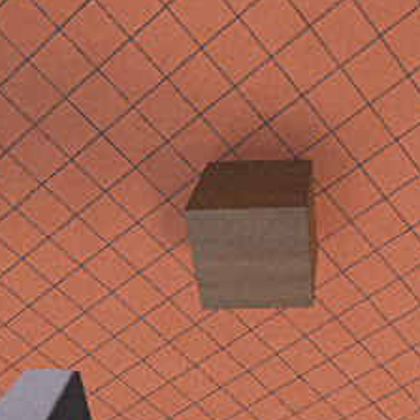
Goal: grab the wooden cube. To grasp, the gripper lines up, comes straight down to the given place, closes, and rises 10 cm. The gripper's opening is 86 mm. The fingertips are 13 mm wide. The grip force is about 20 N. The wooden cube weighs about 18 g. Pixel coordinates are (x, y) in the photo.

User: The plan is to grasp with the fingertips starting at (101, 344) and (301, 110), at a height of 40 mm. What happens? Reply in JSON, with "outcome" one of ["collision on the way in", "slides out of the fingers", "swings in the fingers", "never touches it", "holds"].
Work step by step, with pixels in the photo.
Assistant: Way in: clear.
Between the pads: nothing. They close 9 mm short of it.
Answer: {"outcome": "never touches it"}
